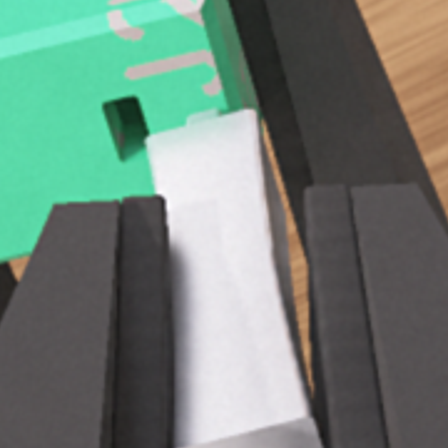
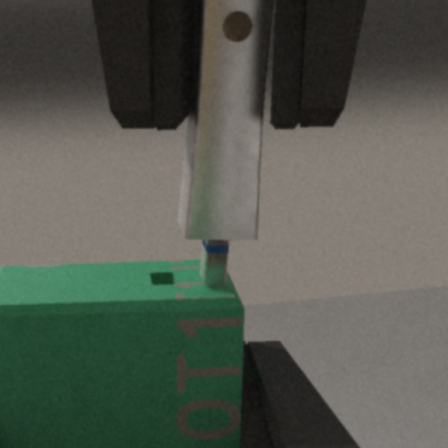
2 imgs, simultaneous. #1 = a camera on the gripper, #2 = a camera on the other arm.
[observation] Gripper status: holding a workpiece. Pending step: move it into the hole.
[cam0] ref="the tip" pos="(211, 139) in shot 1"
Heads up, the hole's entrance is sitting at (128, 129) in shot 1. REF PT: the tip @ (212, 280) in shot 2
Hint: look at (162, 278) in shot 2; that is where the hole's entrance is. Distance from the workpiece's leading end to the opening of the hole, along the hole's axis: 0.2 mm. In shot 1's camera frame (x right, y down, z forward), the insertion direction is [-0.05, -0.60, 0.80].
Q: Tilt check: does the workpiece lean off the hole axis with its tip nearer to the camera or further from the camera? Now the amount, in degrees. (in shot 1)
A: 1° further
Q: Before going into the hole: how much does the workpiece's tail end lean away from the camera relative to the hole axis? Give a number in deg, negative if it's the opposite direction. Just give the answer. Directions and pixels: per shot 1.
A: -1
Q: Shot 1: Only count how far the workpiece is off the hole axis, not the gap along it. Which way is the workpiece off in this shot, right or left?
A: It's off to the right.
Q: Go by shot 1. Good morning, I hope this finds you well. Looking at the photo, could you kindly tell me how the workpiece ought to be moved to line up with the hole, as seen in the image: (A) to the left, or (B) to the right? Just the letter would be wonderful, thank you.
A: A
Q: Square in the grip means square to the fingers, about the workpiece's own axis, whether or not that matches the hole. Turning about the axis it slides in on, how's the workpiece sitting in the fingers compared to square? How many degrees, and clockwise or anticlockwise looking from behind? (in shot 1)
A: 12 degrees anticlockwise
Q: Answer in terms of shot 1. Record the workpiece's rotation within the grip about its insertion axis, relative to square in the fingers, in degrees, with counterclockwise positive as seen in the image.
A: +12°
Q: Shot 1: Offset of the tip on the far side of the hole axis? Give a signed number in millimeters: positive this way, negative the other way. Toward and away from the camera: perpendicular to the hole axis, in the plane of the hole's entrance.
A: +0.5
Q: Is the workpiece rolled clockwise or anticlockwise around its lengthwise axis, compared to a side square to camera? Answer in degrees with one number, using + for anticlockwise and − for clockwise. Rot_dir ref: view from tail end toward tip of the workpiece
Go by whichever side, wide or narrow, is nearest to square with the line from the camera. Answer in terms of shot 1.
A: +8
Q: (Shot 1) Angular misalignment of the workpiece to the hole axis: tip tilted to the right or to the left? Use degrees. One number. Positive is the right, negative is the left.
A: -3
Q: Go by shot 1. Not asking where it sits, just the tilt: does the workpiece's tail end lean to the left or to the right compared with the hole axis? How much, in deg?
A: 3° right
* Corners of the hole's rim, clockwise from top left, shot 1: (99, 102), (137, 93), (157, 155), (120, 164)
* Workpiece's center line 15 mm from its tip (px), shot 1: (230, 273)
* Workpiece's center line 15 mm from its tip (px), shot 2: (224, 115)
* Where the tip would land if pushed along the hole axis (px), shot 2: (212, 282)
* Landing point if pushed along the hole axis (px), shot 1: (211, 137)
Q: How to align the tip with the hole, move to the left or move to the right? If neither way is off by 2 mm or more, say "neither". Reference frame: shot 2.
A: Left
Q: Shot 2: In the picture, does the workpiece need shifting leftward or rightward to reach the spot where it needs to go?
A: It needs shifting leftward.
